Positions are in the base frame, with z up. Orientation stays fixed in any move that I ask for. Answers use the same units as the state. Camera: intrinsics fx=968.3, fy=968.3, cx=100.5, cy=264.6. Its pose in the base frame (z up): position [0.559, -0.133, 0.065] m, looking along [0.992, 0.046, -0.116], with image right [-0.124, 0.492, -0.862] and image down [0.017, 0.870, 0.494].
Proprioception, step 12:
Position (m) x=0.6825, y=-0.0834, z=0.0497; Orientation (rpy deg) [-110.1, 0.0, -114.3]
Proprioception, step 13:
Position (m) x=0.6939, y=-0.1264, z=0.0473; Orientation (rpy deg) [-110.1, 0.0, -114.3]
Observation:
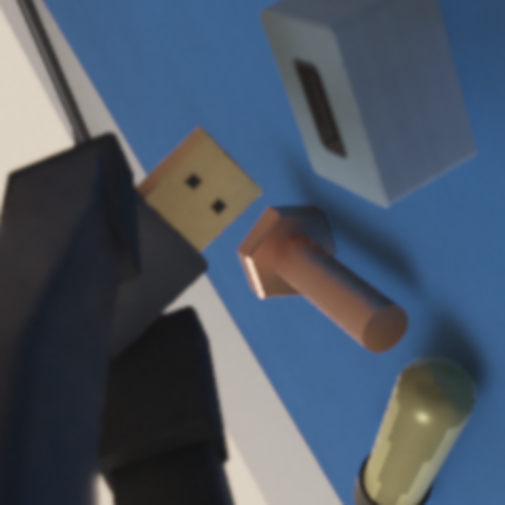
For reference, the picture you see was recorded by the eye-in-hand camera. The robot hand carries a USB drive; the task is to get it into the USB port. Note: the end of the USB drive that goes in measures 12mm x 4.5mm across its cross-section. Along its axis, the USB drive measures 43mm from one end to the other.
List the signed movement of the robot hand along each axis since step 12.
x=0.0114, y=-0.0430, z=-0.0024
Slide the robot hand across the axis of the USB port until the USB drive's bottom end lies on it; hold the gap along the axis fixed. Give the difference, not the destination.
x=-0.0024, y=0.0001, z=0.0000
